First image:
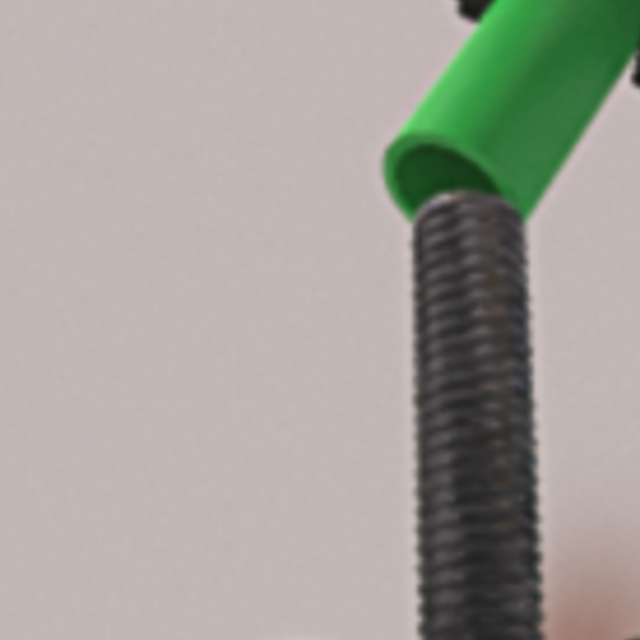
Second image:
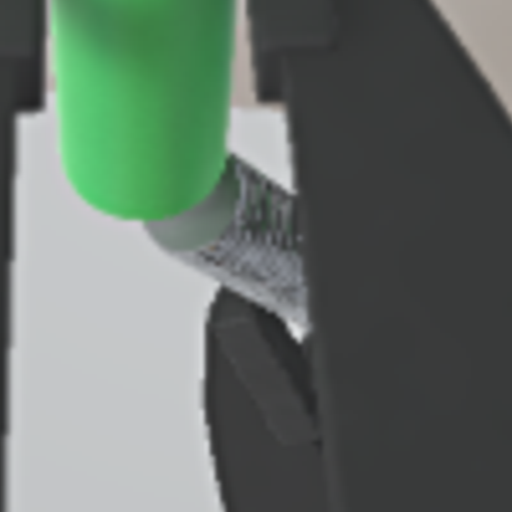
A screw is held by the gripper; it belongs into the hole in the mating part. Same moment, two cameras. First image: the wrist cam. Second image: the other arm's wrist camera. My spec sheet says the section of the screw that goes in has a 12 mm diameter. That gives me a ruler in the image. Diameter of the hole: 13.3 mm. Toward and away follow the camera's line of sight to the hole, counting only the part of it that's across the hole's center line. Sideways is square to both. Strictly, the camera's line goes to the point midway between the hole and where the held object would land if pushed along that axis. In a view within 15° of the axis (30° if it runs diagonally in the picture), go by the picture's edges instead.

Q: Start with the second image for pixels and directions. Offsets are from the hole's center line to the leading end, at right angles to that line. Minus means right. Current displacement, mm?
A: -4.6 mm
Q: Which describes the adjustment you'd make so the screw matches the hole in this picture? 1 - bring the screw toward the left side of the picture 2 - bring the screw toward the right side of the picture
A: 1
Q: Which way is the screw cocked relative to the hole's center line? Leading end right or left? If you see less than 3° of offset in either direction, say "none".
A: Left
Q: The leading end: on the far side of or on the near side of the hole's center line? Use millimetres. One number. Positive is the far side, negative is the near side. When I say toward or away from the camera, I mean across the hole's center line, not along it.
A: -2.7
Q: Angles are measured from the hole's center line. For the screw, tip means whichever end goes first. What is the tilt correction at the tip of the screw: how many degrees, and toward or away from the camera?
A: 11° away from the camera
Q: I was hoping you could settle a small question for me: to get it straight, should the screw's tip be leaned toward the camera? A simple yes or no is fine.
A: No
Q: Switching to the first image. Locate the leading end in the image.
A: x=468, y=223
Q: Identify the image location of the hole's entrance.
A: x=451, y=195
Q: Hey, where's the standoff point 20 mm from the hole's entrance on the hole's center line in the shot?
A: x=361, y=325
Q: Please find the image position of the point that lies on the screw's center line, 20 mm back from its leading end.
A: x=474, y=395
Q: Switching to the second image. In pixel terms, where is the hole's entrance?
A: x=144, y=145
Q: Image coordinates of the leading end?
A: x=190, y=196
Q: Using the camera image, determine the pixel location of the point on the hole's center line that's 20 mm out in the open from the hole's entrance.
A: x=143, y=239
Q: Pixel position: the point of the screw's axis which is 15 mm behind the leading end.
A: x=252, y=235
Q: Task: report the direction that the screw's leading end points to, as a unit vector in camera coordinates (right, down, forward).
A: [-0.39, -0.42, -0.82]
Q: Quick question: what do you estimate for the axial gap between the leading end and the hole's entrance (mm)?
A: 5.2
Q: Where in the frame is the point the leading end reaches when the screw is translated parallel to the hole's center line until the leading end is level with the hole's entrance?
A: x=191, y=171
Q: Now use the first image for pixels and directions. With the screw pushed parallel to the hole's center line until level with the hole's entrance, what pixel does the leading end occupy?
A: x=490, y=191
